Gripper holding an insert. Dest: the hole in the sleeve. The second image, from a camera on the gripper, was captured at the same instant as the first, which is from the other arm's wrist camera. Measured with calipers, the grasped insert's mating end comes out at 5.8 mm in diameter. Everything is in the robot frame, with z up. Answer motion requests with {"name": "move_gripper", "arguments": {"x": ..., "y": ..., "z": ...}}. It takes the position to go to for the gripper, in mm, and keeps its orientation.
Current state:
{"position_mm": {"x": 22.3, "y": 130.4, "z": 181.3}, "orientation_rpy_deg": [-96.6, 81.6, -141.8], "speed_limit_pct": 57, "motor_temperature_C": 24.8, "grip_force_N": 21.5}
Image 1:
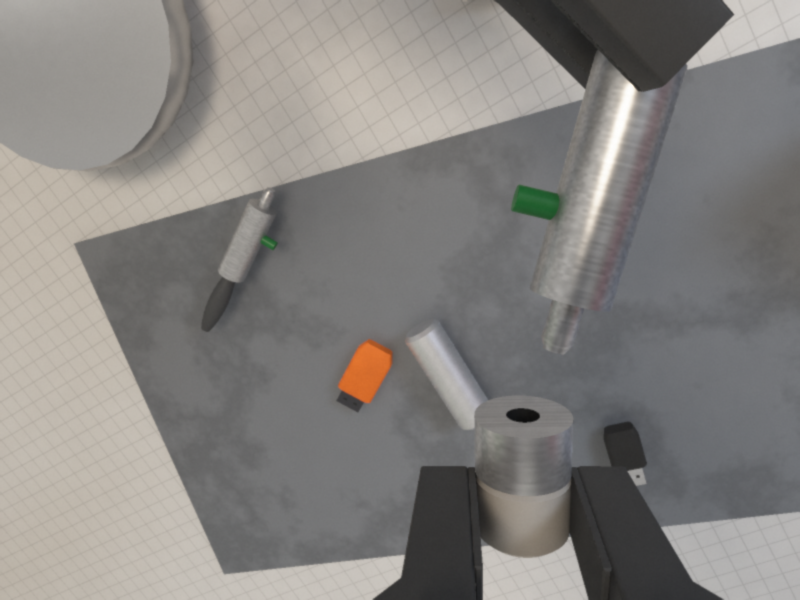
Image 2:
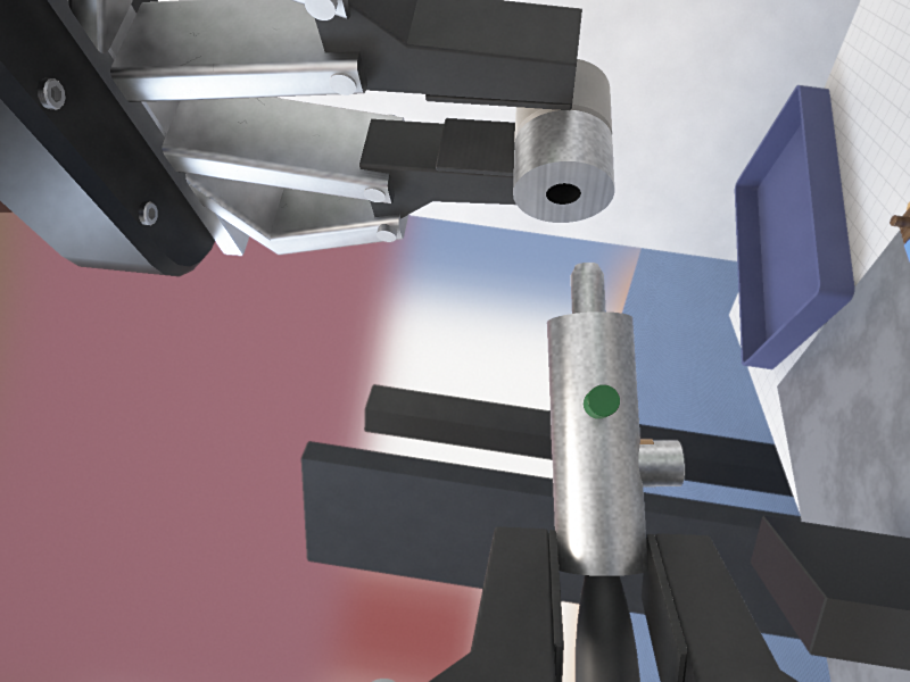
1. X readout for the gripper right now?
22.3
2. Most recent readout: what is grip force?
21.5 N
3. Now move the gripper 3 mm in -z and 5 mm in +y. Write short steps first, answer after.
Now at {"x": 22.3, "y": 130.4, "z": 181.3}
Move by {"x": 0.0, "y": 5.0, "z": -3.0}
x: 22.3 + 0.0 = 22.3
y: 130.4 + 5.0 = 135.4
z: 181.3 - 3.0 = 178.3
Answer: {"name": "move_gripper", "arguments": {"x": 22.3, "y": 135.4, "z": 178.3}}
